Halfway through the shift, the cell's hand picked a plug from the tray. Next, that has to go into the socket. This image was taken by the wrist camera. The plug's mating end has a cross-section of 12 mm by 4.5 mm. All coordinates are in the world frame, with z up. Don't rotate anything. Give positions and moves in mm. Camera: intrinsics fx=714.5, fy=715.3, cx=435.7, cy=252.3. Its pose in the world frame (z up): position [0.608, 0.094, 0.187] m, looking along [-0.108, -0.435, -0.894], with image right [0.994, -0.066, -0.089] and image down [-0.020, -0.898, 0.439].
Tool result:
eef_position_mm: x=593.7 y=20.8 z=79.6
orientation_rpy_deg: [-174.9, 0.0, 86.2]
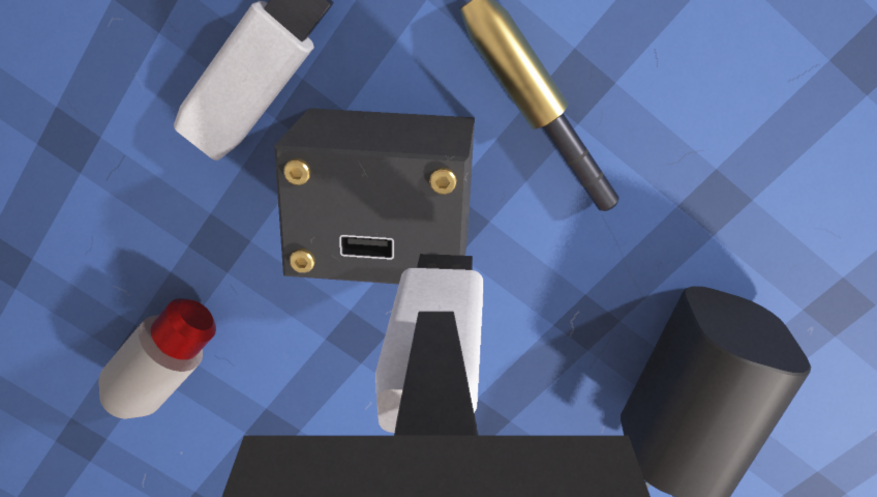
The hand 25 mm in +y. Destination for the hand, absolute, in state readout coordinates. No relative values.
x=593.7 y=45.8 z=79.6
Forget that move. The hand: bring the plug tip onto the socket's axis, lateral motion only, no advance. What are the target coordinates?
x=573.9 y=21.1 z=79.6
